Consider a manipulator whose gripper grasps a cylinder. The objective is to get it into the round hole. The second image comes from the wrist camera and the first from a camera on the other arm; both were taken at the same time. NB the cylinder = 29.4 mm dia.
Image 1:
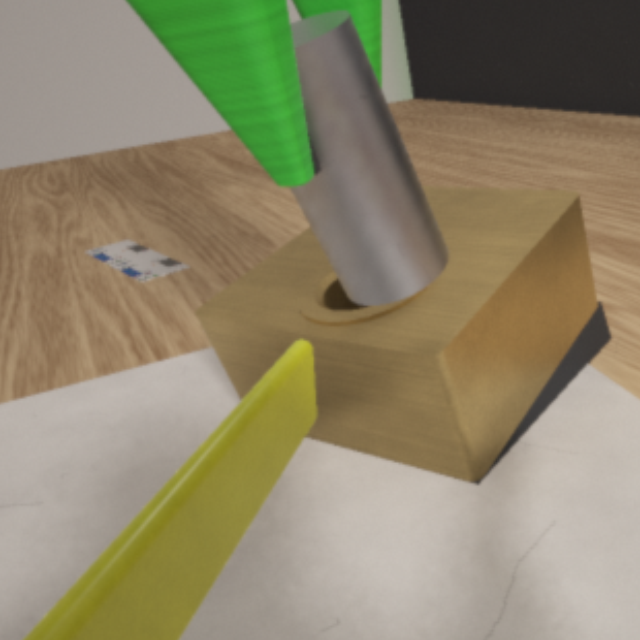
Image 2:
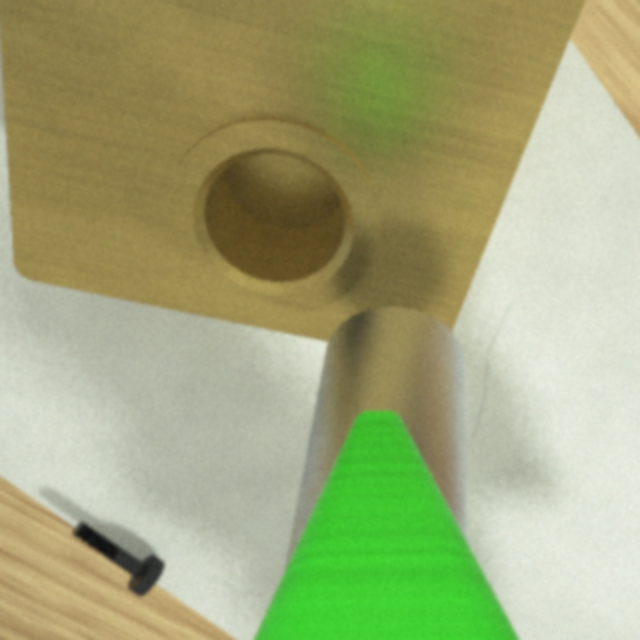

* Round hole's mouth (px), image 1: (366, 280)
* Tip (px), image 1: (397, 270)
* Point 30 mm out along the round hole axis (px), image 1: (335, 194)
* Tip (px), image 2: (393, 361)
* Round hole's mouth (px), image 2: (273, 226)
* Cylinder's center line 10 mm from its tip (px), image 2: (391, 395)
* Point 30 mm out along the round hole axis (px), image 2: (255, 305)
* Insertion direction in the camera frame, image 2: [0.02, -0.63, 0.77]
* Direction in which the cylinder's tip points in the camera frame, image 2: [0.09, -0.69, 0.72]
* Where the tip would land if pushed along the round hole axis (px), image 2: (392, 317)
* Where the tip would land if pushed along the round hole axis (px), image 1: (414, 320)
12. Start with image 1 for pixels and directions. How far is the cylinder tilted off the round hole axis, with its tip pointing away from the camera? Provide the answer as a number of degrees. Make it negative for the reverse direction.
2
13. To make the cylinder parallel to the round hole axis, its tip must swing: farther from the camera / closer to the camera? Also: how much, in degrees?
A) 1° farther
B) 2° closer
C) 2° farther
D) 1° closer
B
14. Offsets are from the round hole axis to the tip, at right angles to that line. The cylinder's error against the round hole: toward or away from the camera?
Toward
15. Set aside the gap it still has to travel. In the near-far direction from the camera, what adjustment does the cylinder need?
Move it farther from the camera.
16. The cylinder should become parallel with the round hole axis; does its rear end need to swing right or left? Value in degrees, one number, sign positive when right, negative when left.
6
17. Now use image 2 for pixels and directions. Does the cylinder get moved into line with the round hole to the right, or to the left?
left
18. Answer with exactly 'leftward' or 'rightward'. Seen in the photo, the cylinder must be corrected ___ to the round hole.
leftward
